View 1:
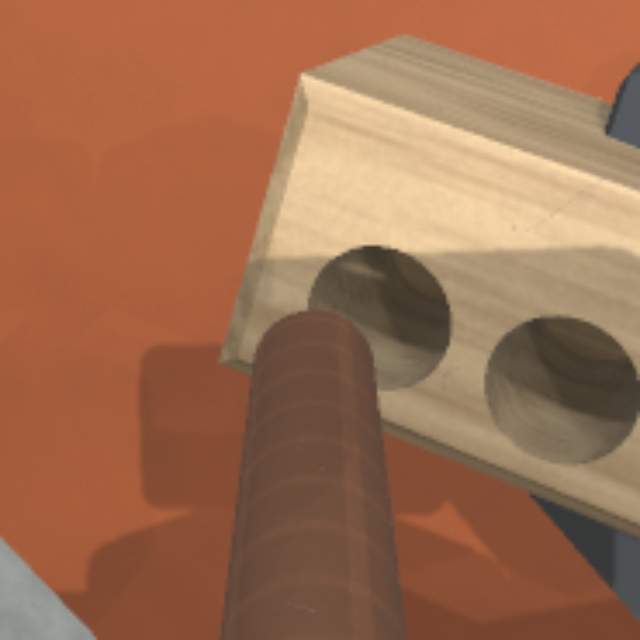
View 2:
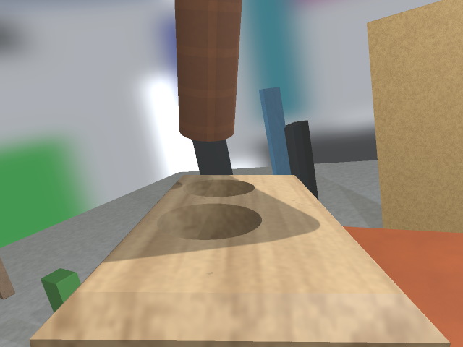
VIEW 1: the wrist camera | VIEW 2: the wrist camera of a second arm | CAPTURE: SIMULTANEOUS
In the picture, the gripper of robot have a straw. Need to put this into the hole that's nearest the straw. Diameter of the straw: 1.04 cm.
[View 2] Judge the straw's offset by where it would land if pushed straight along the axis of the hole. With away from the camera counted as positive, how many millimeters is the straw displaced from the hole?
2.5 mm
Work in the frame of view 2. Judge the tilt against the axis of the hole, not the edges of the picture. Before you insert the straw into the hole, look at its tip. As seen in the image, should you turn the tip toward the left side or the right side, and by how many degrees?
The right side, 2.2 degrees
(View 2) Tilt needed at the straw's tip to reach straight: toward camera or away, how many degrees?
Toward, 18.0°
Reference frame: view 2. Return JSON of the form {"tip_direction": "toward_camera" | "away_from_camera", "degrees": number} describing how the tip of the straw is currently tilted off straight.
{"tip_direction": "away_from_camera", "degrees": 18.0}
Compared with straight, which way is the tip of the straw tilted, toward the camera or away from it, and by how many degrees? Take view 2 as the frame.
Away from the camera, 18.0°
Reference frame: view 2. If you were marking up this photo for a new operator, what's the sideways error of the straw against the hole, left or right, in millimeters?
Left, 2.1 mm
